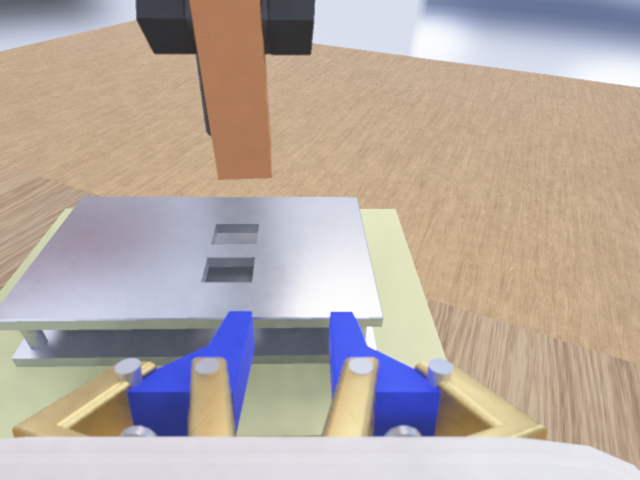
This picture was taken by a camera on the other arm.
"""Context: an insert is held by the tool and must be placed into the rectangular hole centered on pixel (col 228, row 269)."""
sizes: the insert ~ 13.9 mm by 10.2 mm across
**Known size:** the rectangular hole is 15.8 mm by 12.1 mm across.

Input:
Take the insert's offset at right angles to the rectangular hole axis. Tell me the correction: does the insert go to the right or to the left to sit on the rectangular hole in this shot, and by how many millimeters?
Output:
To the left, 8 millimeters

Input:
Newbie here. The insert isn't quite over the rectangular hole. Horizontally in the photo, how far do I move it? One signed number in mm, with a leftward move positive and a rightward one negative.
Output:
+8 mm

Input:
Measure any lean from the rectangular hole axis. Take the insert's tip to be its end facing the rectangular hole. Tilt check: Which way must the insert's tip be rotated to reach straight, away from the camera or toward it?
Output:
The tip must be rotated 2° toward the camera.

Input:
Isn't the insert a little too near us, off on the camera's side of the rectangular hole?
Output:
Yes

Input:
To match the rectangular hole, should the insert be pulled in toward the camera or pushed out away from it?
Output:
Pushed out

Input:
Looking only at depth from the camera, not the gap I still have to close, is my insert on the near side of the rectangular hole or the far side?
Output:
It's on the near side.

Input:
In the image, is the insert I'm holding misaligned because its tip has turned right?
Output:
Yes
